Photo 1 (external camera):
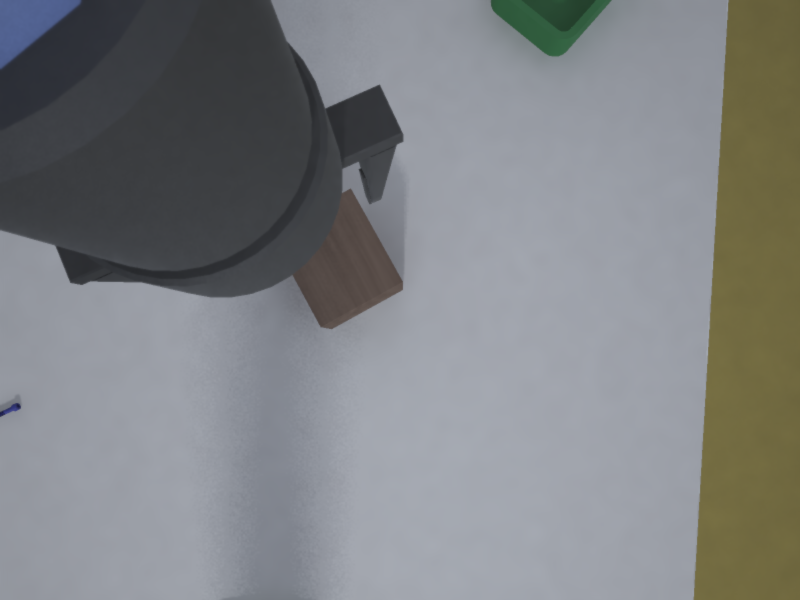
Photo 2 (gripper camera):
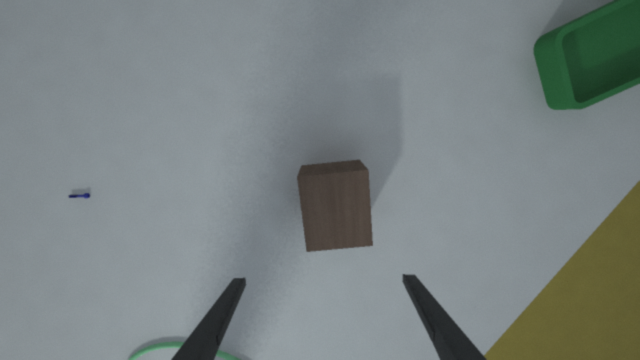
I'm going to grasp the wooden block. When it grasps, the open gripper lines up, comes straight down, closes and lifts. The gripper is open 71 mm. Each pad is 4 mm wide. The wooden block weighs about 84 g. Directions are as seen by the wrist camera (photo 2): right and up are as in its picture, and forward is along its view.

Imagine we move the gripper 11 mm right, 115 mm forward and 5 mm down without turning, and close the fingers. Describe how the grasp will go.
It slips out as the fingers close.

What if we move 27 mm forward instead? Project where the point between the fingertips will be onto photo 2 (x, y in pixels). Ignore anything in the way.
(323, 260)

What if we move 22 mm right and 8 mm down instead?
(372, 297)

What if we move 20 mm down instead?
(324, 324)

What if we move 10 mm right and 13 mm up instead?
(346, 250)
